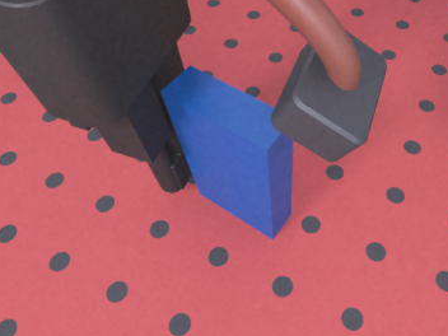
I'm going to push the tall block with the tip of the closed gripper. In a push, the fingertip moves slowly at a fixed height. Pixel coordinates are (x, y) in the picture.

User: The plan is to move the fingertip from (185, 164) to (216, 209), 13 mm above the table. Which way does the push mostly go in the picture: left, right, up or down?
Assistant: down

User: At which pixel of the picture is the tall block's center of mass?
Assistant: (237, 163)

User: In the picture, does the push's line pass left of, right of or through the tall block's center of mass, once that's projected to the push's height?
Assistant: Left of it

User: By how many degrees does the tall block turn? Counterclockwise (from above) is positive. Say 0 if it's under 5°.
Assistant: 28
